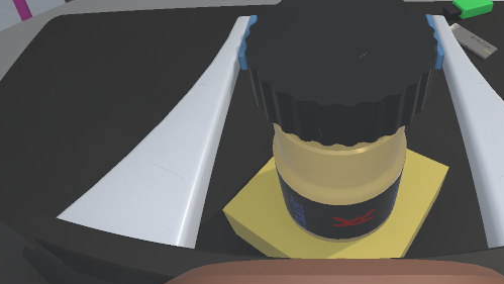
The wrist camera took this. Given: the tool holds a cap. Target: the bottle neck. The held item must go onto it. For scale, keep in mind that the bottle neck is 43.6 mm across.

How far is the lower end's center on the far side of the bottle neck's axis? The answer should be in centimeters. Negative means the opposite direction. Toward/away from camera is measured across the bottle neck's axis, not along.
-0.24
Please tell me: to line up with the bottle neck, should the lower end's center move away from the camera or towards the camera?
away
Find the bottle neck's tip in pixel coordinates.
(339, 96)
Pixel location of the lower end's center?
(341, 74)
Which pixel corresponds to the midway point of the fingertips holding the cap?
(341, 21)
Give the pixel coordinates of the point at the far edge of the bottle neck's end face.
(339, 54)
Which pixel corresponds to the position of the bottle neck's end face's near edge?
(339, 150)
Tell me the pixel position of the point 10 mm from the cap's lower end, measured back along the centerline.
(341, 47)
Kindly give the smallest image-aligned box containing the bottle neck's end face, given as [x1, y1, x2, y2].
[272, 54, 405, 150]
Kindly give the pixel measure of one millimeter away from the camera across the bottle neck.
2.3
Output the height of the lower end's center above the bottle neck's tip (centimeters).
1.15 cm
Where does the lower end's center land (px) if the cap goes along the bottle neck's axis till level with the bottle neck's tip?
(341, 102)
